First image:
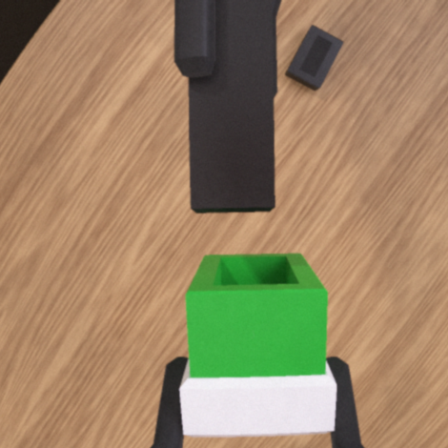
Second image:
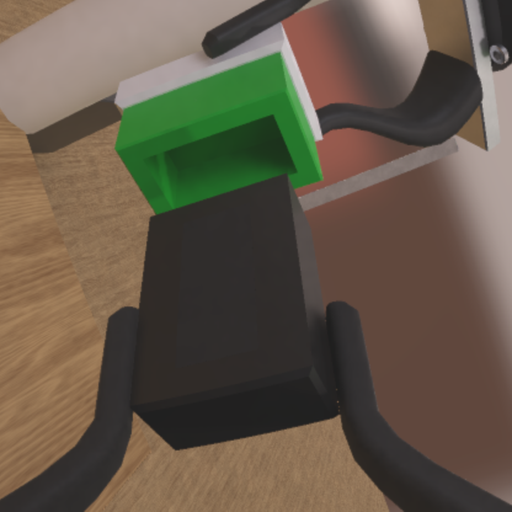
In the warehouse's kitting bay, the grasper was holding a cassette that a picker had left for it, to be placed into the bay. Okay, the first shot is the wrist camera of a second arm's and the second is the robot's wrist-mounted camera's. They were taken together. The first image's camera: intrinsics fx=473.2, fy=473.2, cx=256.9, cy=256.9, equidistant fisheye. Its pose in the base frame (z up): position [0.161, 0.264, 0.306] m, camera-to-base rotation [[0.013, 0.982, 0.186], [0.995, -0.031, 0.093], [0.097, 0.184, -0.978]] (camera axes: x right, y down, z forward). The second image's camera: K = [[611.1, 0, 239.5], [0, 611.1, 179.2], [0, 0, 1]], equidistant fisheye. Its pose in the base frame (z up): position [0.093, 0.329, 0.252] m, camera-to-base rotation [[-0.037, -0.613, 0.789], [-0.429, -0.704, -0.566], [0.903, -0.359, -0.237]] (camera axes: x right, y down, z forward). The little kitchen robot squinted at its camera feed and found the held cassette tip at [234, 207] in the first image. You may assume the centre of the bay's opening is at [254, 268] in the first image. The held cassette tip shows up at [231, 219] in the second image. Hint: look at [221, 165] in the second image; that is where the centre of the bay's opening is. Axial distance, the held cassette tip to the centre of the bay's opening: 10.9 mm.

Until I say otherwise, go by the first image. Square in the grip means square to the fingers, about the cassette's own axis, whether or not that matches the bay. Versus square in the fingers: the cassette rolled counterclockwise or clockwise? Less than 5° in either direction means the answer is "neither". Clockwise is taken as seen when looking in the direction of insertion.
counterclockwise

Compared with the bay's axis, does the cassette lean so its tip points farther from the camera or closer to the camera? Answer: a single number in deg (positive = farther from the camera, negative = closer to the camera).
0

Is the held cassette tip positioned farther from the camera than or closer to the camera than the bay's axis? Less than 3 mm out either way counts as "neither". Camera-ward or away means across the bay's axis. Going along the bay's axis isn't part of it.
neither
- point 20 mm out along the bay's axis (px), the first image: [252, 154]
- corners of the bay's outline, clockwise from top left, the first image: [220, 257], [286, 256], [299, 283], [212, 285]
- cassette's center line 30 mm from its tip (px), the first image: [232, 36]
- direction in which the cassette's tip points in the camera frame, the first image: [0.01, 0.98, 0.17]
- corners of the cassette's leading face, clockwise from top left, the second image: [156, 215], [283, 174], [304, 223], [184, 258]
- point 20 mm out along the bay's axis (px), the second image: [221, 245]
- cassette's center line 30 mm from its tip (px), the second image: [234, 372]
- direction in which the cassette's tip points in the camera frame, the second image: [-0.03, -0.62, 0.79]
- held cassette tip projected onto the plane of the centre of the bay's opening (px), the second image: [230, 178]
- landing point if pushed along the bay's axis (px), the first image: [235, 269]
